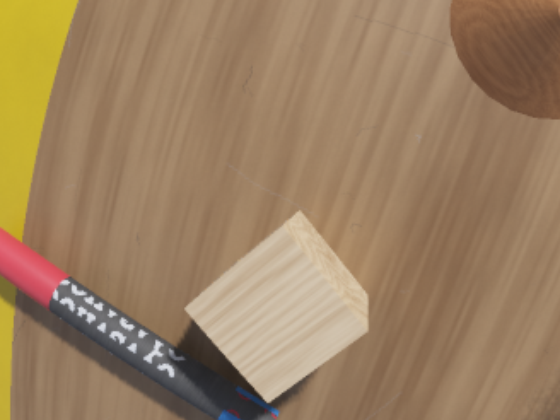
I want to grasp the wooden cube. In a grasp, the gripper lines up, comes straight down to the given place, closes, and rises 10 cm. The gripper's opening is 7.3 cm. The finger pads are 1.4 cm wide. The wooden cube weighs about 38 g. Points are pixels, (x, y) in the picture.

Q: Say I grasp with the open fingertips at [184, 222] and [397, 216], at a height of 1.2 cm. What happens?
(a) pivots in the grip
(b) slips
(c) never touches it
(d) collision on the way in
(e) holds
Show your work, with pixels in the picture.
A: Way in: clear.
The fingers overlap it by 2.8 cm from their tips.
They meet a corner or a slope.
That's too steep for friction to hold.
Answer: b
